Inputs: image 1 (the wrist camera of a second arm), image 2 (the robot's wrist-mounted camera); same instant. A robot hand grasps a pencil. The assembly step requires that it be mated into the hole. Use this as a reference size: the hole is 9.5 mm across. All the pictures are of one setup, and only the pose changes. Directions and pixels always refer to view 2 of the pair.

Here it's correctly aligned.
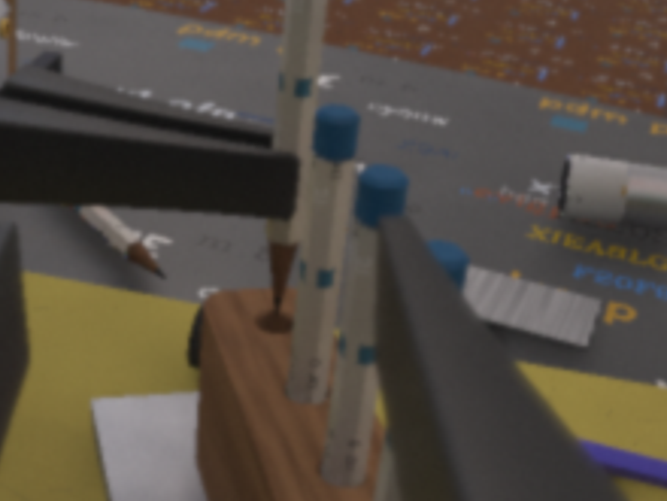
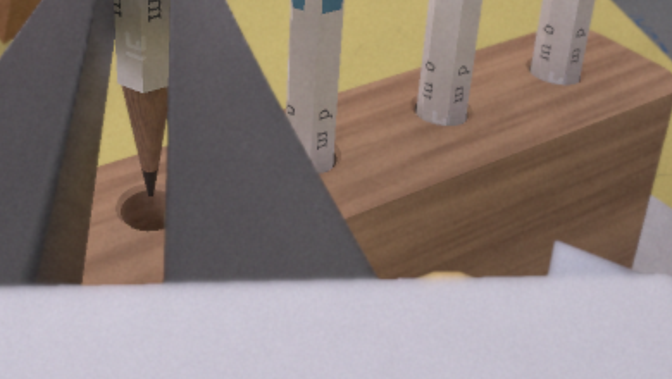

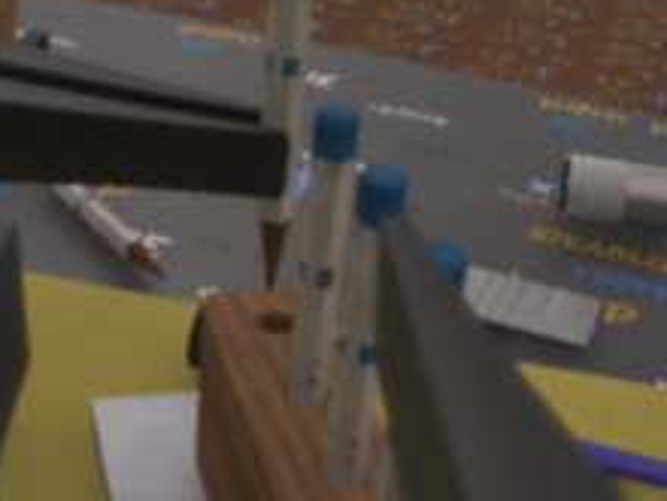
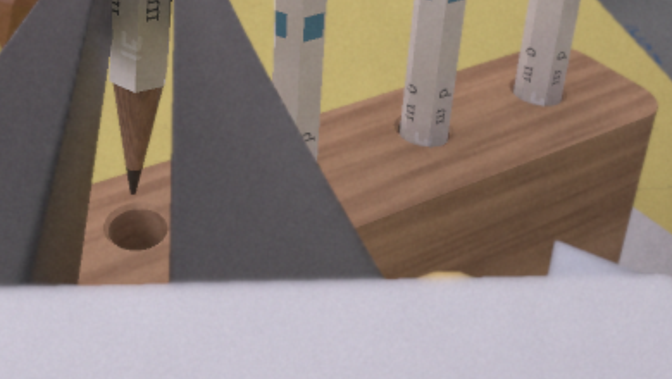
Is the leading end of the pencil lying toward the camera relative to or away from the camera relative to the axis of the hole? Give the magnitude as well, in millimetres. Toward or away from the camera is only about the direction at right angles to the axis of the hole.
Toward, 2 mm

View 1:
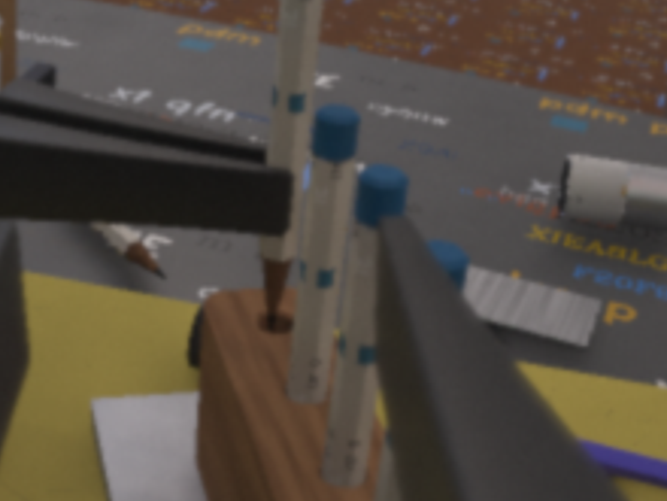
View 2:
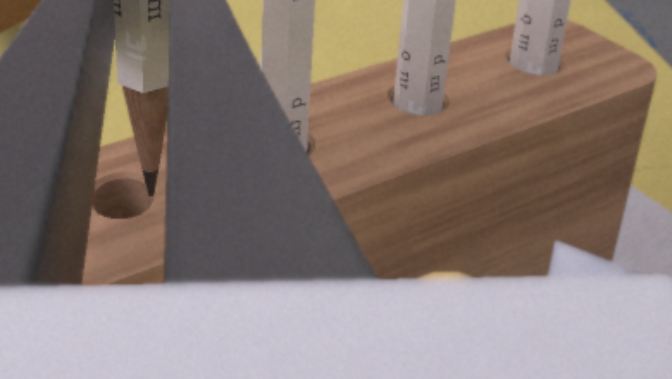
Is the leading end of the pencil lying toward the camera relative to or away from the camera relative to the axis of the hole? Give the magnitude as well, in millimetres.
Toward, 1 mm

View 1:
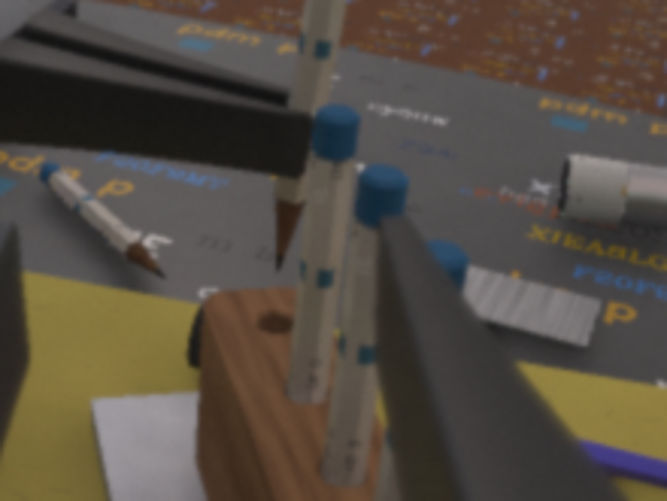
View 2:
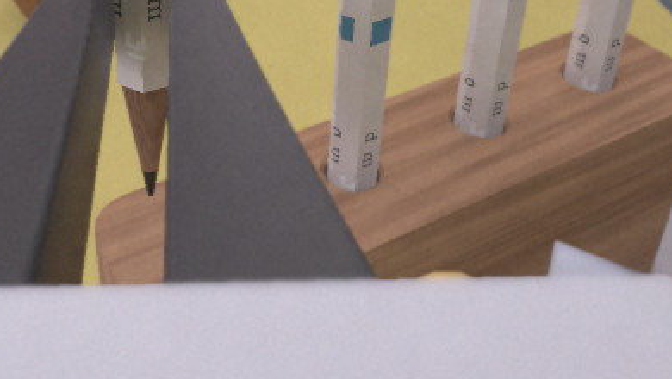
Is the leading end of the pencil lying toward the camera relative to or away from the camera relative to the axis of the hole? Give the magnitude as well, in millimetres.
Toward, 2 mm
